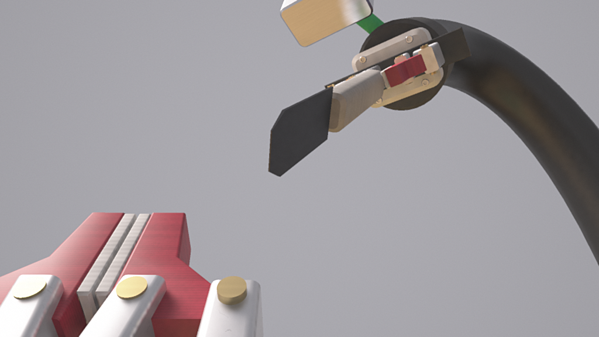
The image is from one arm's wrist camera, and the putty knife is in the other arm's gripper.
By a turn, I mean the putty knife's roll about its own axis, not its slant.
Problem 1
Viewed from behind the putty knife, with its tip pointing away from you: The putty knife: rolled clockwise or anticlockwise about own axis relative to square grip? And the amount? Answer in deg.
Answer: anticlockwise, 30°
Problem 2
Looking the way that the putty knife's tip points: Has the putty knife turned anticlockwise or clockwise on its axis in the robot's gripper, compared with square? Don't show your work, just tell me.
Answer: anticlockwise
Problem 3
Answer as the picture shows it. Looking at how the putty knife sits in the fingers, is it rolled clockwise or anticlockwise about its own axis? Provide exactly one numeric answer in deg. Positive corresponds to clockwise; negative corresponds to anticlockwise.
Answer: 30
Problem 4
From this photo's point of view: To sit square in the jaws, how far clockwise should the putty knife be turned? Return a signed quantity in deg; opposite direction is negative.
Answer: -30
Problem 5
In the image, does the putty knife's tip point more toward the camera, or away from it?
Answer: toward
